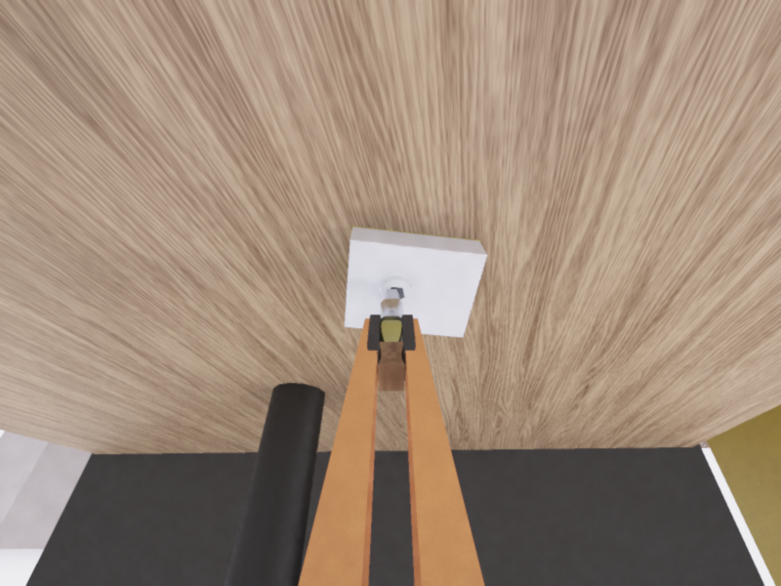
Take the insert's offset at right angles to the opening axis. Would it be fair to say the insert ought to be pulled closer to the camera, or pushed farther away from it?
pushed

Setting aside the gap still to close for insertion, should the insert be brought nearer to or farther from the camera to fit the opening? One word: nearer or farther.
farther

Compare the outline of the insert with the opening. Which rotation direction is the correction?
Clockwise

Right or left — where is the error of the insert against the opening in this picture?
Left

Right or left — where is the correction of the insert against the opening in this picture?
Right

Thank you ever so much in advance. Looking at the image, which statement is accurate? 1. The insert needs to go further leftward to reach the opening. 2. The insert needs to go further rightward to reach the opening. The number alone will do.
2

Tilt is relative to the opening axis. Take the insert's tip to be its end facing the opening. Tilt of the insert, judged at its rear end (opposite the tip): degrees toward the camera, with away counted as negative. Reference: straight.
2°

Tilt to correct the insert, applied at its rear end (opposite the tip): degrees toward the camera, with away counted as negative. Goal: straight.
-2°
